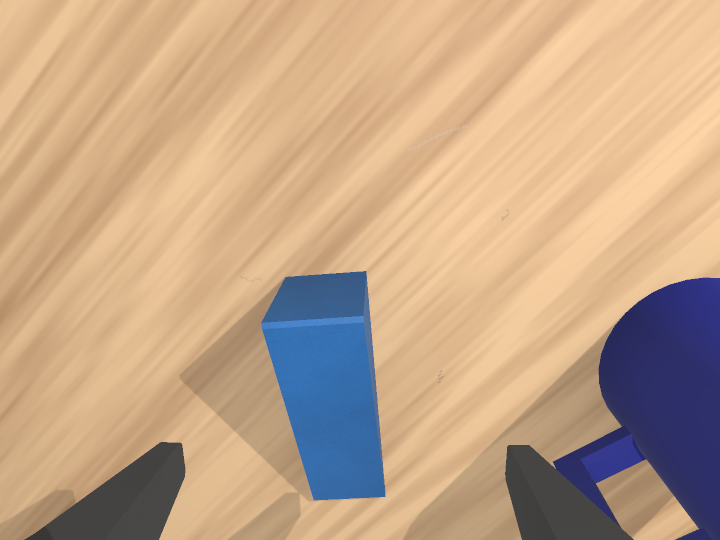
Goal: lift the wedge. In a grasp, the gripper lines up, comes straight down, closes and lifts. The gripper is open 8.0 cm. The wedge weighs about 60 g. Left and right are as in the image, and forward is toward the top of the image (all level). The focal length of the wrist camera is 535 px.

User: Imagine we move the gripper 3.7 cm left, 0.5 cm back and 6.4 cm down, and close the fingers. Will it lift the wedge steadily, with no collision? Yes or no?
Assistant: No
